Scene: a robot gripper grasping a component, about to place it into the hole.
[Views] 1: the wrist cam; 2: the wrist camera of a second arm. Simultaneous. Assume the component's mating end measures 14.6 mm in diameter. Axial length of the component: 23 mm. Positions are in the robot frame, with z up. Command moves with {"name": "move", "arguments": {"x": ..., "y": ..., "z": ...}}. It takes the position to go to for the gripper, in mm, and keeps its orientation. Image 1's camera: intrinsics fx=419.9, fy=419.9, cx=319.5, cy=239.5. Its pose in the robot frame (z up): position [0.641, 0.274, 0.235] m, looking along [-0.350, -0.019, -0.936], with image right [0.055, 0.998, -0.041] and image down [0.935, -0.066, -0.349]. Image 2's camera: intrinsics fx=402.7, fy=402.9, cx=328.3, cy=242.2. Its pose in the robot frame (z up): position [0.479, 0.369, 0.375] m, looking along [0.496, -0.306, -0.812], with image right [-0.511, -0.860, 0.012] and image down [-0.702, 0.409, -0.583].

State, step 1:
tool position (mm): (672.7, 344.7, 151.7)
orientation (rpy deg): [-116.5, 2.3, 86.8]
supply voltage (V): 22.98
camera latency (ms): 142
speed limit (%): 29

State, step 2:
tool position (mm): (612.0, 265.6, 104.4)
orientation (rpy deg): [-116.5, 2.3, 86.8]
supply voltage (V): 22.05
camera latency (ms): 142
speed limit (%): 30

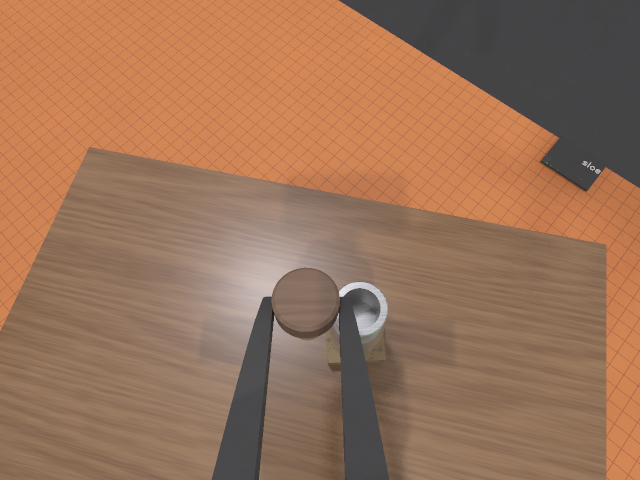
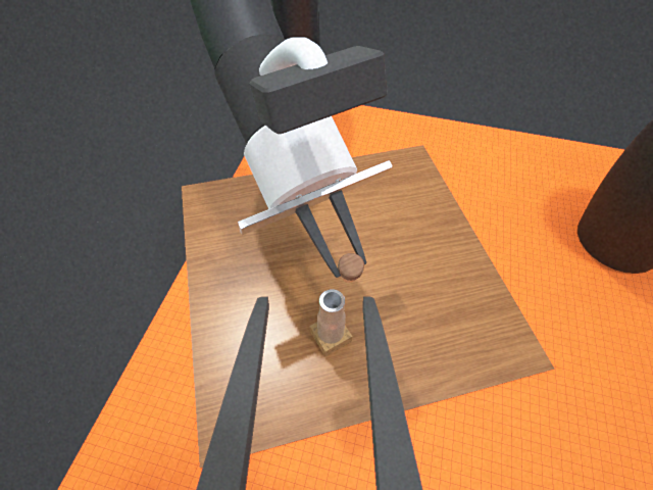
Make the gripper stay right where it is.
{"name": "move", "arguments": {"x": 612.0, "y": 265.6, "z": 104.4}}
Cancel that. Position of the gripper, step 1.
(672.7, 344.7, 151.7)
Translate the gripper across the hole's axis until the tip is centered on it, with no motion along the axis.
{"name": "move", "arguments": {"x": 605.4, "y": 285.0, "z": 104.4}}
